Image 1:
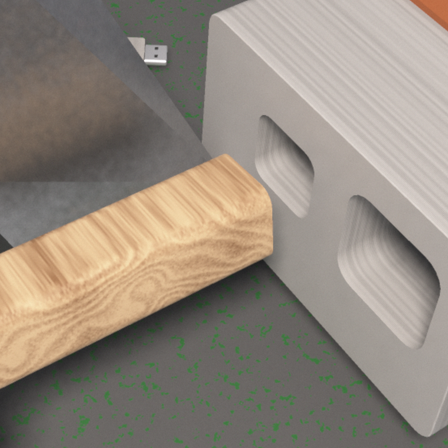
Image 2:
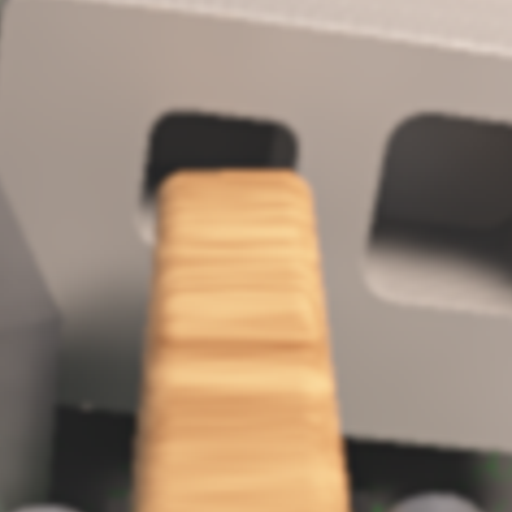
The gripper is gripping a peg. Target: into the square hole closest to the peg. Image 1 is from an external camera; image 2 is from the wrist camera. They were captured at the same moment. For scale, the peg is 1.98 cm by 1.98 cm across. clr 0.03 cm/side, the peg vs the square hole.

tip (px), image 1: (246, 204)
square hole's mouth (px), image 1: (283, 167)
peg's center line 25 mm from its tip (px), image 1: (150, 249)
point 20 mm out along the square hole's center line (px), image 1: (210, 202)
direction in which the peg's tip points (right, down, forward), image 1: [0.84, -0.38, 0.37]
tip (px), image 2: (235, 243)
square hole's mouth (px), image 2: (218, 184)
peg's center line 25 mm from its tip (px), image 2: (236, 329)
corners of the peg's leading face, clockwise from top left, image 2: (155, 174), (311, 171), (312, 309), (161, 313)
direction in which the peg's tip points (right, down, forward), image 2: [-0.04, -0.46, 0.89]
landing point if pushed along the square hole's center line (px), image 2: (231, 210)
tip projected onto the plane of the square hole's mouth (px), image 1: (288, 184)
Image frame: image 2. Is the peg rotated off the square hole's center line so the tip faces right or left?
right
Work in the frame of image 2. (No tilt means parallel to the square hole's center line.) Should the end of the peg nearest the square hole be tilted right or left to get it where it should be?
left
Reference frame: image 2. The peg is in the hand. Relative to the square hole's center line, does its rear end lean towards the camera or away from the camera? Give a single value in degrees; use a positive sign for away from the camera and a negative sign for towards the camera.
0.5
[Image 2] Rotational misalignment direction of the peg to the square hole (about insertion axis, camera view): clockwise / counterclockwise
counterclockwise
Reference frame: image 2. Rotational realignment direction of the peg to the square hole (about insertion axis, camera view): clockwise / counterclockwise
clockwise
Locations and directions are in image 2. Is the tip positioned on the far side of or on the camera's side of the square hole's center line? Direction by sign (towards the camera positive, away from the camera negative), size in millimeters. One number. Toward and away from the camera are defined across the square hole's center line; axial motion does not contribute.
-4
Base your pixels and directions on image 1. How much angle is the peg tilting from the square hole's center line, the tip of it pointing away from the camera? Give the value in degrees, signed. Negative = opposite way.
-1.7
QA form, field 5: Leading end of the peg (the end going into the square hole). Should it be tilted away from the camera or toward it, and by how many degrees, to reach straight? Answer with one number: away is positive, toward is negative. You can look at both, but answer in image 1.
1.7°
